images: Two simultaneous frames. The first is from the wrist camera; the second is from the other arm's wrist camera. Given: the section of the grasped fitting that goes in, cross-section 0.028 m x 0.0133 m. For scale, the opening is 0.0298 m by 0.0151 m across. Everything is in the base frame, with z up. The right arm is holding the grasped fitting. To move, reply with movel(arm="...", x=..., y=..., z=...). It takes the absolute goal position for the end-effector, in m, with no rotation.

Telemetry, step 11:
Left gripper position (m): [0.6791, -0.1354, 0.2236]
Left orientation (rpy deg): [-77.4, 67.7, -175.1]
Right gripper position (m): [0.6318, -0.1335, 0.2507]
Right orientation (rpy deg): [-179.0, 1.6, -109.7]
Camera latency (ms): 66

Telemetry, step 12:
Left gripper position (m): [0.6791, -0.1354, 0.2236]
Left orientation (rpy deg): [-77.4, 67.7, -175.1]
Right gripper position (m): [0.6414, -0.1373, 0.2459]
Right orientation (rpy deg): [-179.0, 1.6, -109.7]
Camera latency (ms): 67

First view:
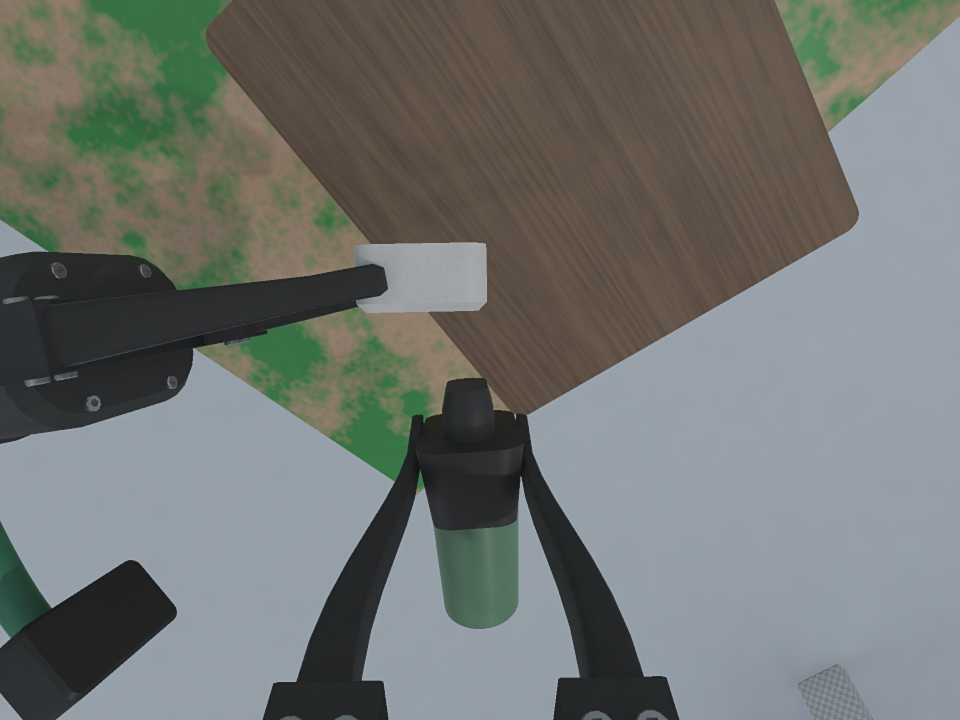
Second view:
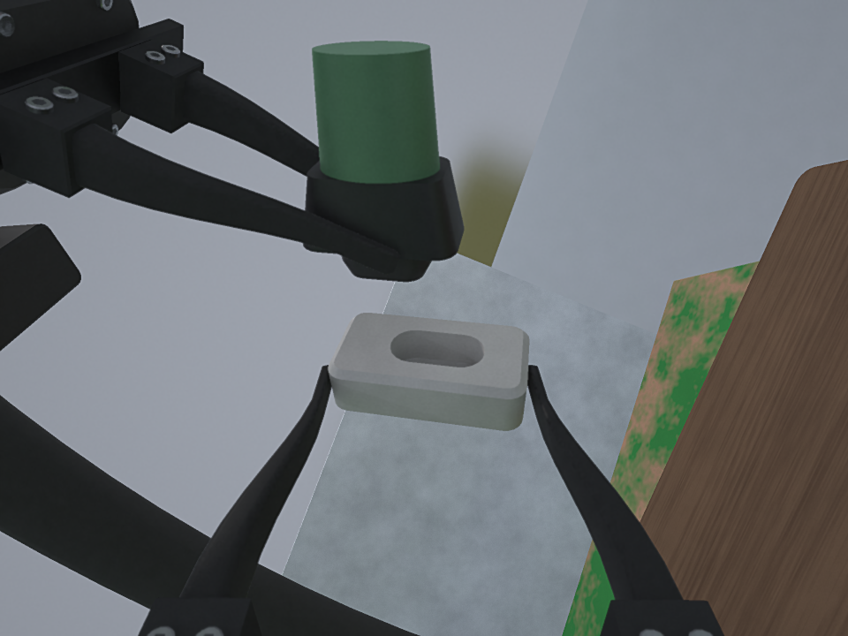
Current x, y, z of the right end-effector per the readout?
[0.6414, -0.1373, 0.2459]
